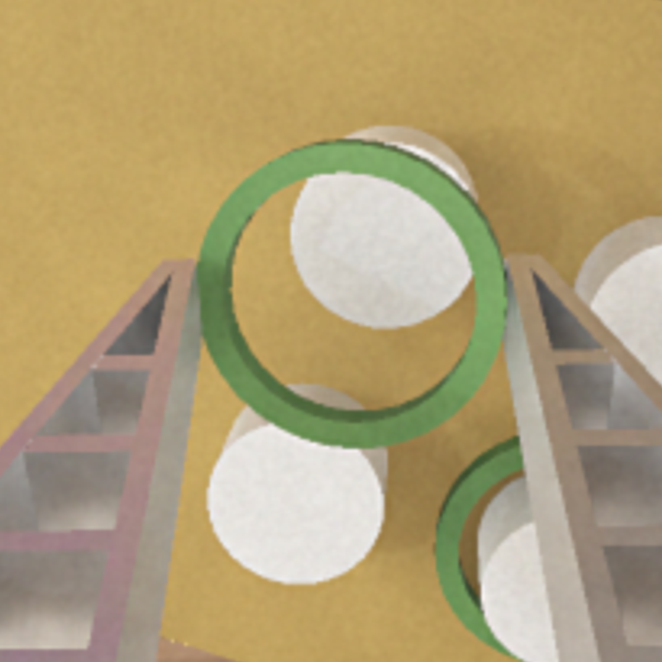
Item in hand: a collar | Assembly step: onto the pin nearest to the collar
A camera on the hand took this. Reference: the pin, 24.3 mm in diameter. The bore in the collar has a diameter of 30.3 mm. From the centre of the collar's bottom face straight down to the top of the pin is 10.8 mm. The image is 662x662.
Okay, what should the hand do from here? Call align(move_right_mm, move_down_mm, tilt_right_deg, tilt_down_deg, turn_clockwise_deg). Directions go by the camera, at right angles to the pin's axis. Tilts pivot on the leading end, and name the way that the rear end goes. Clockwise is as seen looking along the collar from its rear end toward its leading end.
align(3.4, -4.4, 6, 1, 0)
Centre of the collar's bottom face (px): [352, 292]
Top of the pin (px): [385, 237]
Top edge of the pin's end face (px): [386, 142]
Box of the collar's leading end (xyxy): [206, 138, 507, 436]
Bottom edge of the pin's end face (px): [383, 327]
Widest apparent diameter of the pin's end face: 190 px
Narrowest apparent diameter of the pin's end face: 184 px
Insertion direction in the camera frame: [0.10, -0.28, 0.95]
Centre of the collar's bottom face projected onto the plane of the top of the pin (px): [358, 269]
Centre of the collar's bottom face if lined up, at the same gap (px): [381, 257]
